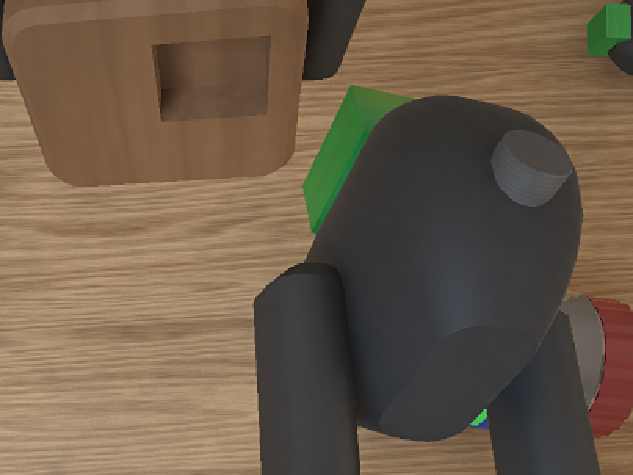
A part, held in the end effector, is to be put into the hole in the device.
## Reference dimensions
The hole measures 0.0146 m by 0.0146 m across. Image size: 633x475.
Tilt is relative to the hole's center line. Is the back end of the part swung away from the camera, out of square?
No
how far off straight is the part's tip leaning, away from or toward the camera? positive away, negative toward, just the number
+18°
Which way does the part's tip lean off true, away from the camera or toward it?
Away
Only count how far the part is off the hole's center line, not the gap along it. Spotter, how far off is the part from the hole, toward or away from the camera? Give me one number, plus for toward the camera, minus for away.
+7.6 mm
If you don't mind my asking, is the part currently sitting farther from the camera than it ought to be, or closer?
closer
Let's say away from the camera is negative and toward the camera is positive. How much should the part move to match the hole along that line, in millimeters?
-7.6 mm
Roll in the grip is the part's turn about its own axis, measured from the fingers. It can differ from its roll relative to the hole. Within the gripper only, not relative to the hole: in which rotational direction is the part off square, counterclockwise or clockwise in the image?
Counterclockwise
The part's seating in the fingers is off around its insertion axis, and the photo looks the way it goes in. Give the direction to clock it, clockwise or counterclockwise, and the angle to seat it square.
clockwise, 2°
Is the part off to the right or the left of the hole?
It's off to the right.
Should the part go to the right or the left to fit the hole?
It should go to the left.
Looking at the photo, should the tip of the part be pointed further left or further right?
It should be pointed further right.
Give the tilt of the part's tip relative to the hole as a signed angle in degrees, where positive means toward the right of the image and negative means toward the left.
-4°
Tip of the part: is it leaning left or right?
Left.
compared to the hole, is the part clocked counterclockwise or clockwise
clockwise
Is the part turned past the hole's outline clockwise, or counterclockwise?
clockwise
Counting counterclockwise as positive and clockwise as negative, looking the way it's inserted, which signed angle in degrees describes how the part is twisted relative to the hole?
-19°
